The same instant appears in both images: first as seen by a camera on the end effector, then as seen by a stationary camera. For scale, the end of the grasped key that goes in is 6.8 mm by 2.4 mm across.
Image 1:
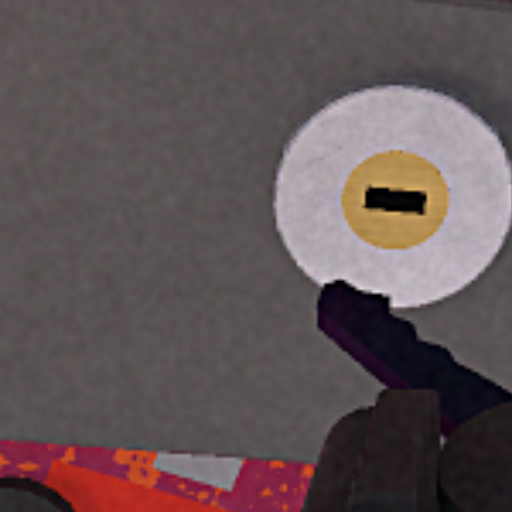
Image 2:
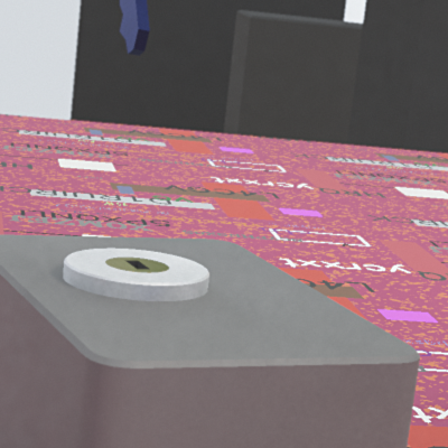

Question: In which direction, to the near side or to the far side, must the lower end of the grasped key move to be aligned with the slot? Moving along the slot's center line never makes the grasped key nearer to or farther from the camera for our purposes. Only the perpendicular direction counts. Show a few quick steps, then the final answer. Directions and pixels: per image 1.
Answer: Image 1: leading end at (332, 292), slot at (395, 200)
Image 2: leading end at (136, 52), slot at (137, 264)
Let g be the gap along the axis, d the offset away from image 1's camera, and s the offset to the right in image 1
s ≈ -6.1 mm
In image 1 it looks 8.9 mm out along the axis: 0.37 g + 0.93 d + 0.03 s = 8.9
In image 2 it looks 39.3 mm out along the axis: 0.97 g + 0.09 d + 0.21 s = 39.3
Solving: g = 42.5 mm, d = -7.1 mm
=> far side
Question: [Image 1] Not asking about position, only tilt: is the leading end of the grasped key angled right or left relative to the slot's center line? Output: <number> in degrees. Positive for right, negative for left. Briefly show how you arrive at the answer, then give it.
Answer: Leading end at (332, 292)
20 mm back along its center line: (445, 386)
If it were straight, that would be at (322, 389)
The difference has a component of 123.6 px right
At about 11.43 px/mm, that's 123.6 / 11.43 = 10.8 mm
Its rear end leans asin(10.8 / 20) = 33° that way, so its leading end points left
=> -33
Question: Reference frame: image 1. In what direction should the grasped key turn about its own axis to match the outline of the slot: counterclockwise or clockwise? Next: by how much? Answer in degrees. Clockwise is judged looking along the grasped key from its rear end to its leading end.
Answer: clockwise, 9°
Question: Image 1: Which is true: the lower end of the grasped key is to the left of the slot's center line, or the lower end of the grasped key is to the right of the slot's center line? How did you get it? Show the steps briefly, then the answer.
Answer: Leading end at (332, 292), slot at (395, 200)
Gap along the axis ≈ 42.3 mm
Pushed straight in, it lands at (347, 141)
Its miss has a component of 51.7 px left
Scale that way ≈ 8.46 px/mm
Offset = 51.7 / 8.46 = 6.1 mm
=> left
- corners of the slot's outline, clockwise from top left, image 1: (366, 186), (427, 192), (424, 214), (363, 208)
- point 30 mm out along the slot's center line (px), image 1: (392, 308)
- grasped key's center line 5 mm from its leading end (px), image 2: (134, 28)
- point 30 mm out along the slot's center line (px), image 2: (152, 114)
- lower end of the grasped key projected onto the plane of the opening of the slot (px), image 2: (115, 272)
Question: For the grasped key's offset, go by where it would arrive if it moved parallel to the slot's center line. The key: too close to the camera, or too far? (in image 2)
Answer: Too close
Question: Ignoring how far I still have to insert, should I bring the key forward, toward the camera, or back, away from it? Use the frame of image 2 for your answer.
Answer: I should bring it back.
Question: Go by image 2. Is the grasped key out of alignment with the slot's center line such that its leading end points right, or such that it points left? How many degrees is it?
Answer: right, 10°
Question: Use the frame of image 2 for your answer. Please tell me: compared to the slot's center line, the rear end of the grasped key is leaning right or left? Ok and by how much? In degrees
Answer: left, 10°
